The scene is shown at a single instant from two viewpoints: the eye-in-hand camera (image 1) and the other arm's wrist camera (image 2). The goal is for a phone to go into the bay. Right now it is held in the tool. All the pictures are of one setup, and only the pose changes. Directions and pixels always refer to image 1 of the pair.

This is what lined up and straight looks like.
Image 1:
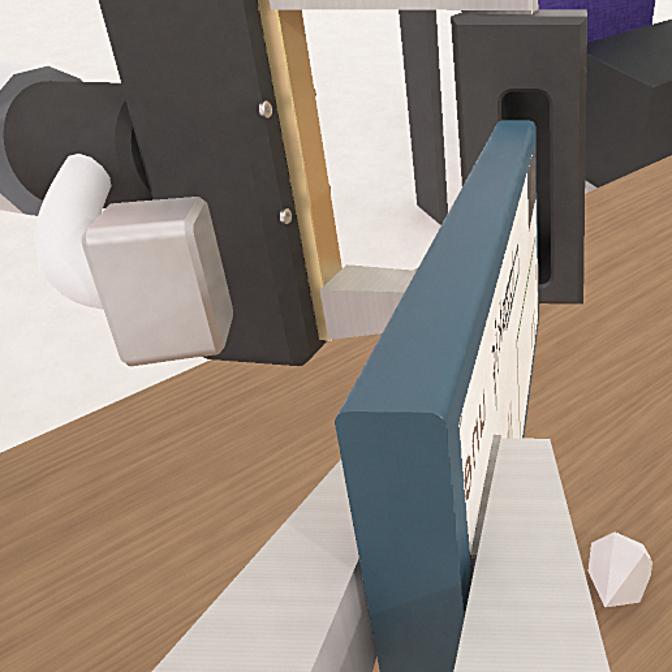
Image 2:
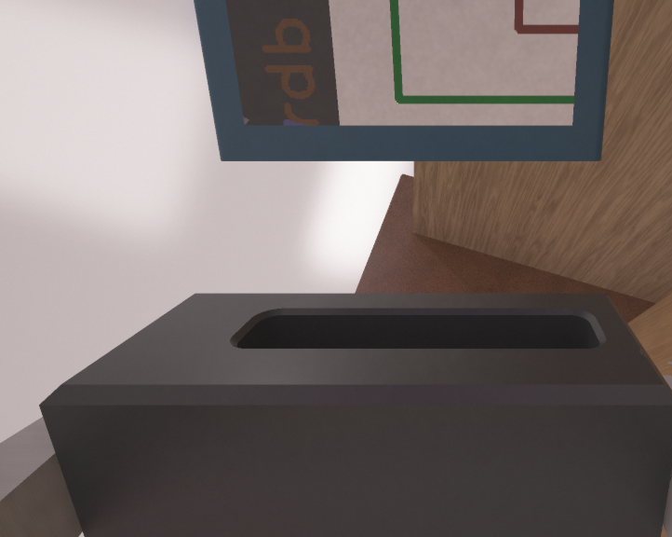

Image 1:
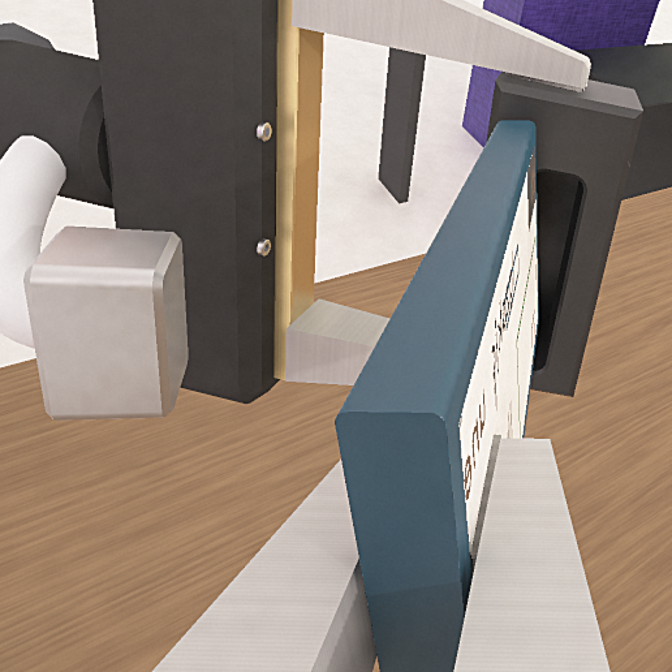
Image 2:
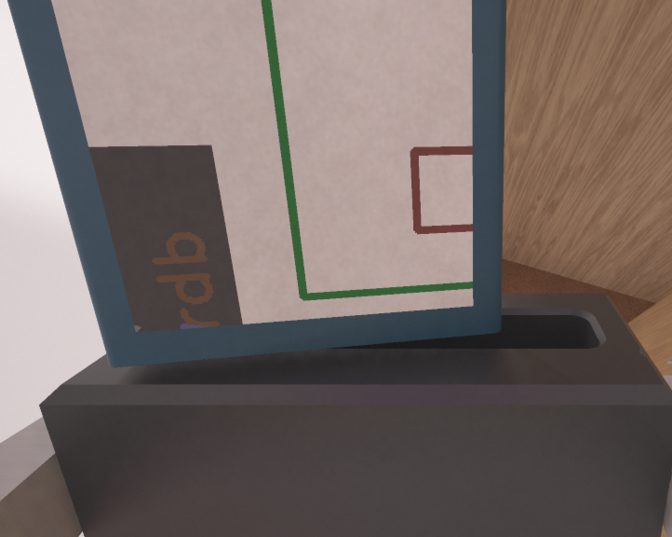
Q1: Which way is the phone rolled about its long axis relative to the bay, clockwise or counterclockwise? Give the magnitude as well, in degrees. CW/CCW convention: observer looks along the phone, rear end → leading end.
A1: counterclockwise, 11°
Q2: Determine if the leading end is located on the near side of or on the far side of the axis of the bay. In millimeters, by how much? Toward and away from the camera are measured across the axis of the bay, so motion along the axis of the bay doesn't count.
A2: near side, 14.6 mm
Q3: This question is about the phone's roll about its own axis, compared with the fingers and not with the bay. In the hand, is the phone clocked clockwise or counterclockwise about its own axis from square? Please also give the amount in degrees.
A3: 0°
